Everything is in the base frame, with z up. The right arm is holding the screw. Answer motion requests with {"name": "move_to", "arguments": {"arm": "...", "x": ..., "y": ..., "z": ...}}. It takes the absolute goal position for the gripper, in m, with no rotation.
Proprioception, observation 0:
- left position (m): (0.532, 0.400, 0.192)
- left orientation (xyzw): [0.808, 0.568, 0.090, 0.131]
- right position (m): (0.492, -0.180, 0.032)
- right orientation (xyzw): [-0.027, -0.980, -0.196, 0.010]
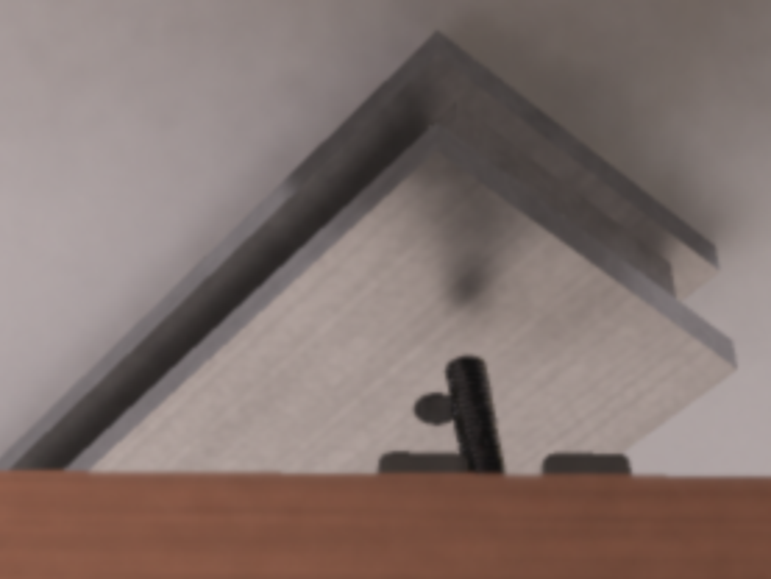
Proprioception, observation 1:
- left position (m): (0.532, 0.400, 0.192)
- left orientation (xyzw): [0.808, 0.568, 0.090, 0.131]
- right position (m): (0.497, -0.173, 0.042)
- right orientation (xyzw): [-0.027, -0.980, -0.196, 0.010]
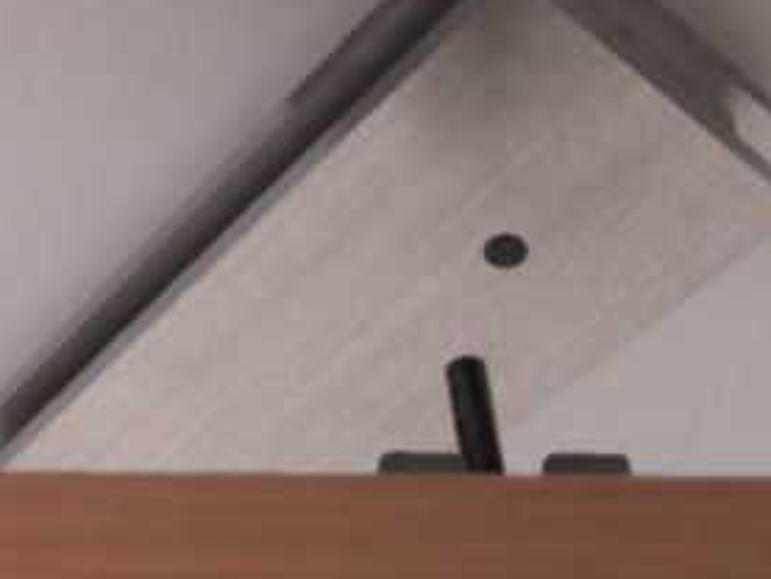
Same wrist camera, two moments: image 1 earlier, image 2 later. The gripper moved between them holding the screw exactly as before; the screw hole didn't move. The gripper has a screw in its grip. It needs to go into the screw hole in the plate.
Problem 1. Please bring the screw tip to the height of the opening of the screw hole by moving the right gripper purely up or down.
{"name": "move_to", "arguments": {"arm": "right", "x": 0.497, "y": -0.173, "z": 0.028}}
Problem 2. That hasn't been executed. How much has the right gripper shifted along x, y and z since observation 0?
(0.005, 0.007, 0.010)
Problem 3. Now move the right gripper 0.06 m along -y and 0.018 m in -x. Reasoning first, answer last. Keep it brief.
Now at (0.497, -0.173, 0.042)
Move by (-0.018, -0.060, 0.000)
x: 0.497 - 0.018 = 0.479
y: -0.173 - 0.060 = -0.233
z: 0.042 + 0.000 = 0.042
Answer: {"name": "move_to", "arguments": {"arm": "right", "x": 0.479, "y": -0.233, "z": 0.042}}
